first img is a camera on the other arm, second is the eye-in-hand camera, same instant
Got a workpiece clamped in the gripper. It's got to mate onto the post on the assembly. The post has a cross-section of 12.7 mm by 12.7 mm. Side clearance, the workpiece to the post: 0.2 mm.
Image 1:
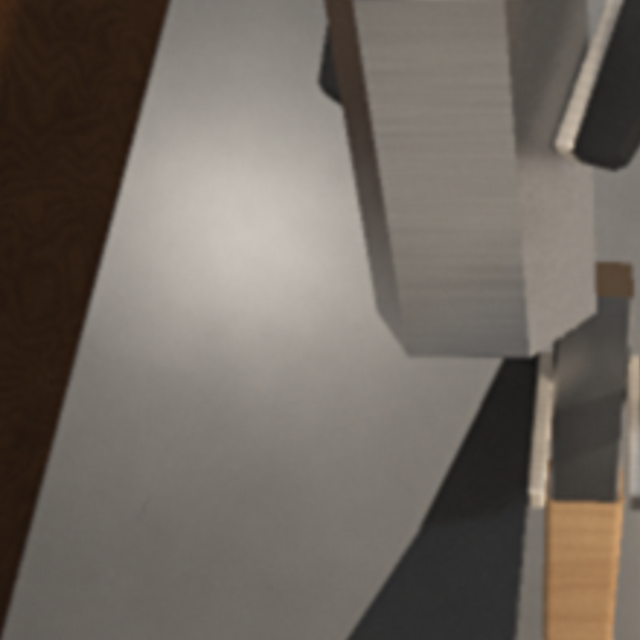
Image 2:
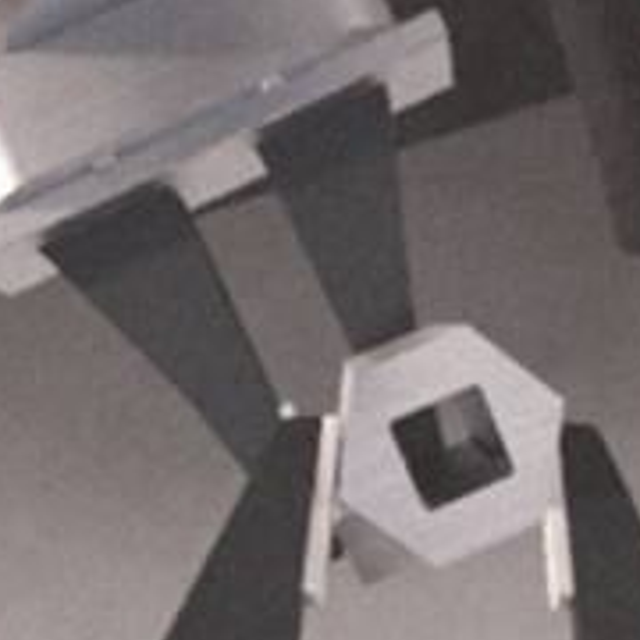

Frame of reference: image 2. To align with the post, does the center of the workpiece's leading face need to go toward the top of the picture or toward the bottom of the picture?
down
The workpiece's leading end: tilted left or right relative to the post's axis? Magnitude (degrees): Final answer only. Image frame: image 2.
5° left
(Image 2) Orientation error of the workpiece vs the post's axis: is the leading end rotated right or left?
left
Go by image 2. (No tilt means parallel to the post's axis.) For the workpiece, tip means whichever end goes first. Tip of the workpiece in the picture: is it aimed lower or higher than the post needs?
higher
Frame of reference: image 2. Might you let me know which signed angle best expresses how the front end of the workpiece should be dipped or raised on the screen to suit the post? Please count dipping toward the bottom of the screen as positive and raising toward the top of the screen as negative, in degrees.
+2°
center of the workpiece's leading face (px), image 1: (486, 313)
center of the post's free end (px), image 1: (594, 278)
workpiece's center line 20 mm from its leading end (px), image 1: (473, 176)
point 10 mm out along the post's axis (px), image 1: (597, 220)
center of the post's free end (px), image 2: (381, 540)
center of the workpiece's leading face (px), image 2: (420, 417)
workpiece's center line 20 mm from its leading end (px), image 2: (433, 430)
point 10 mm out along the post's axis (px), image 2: (378, 551)
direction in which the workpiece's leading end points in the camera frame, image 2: [-0.16, -0.14, 0.98]
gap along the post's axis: 1.6 mm
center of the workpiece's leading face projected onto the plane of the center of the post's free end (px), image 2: (420, 417)
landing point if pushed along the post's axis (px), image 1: (486, 323)
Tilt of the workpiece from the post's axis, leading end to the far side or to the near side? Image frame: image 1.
near side
